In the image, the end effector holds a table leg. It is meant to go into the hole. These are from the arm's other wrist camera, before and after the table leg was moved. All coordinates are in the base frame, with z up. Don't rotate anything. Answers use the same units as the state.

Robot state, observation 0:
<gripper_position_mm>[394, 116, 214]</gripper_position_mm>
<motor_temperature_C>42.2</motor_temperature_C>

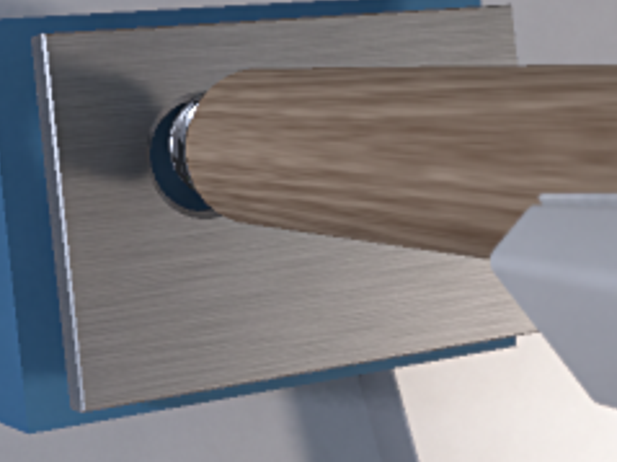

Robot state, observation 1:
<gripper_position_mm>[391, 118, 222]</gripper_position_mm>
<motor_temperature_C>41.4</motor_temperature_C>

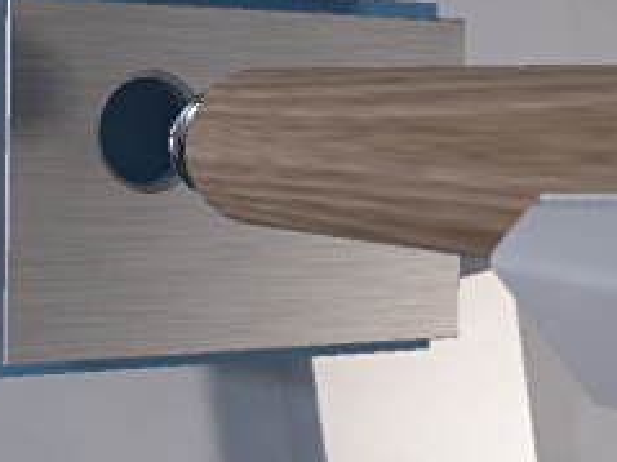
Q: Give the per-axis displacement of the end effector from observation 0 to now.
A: [-3, 2, 8]
